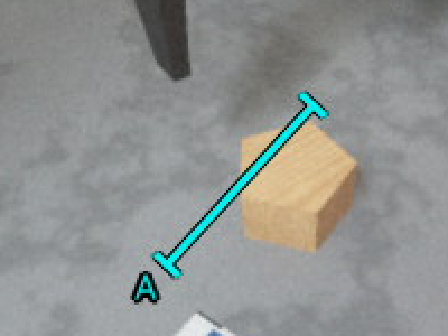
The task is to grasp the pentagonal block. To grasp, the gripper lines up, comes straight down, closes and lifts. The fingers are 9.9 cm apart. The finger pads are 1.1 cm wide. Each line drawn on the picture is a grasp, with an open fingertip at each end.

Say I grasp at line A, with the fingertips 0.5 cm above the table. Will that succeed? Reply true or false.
false
